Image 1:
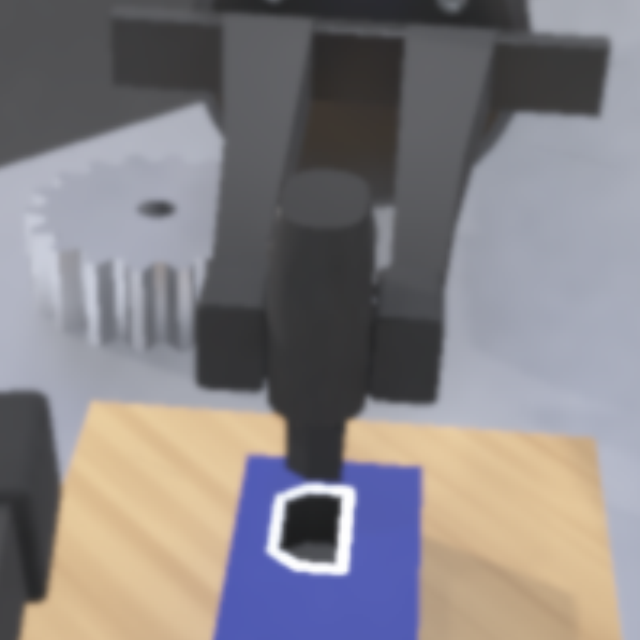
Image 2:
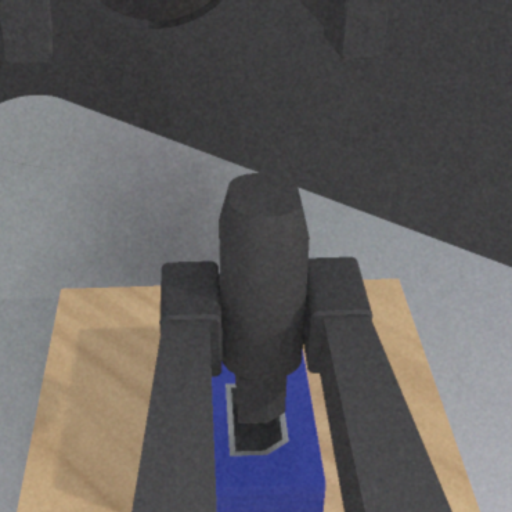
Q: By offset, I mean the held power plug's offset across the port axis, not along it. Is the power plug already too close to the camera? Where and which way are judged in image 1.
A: No
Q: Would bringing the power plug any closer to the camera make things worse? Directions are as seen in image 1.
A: No
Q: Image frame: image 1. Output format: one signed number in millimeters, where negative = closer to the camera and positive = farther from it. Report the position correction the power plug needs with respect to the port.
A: -4.8
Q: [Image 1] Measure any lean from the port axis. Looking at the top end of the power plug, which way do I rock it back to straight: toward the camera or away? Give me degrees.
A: Away from the camera, 3°
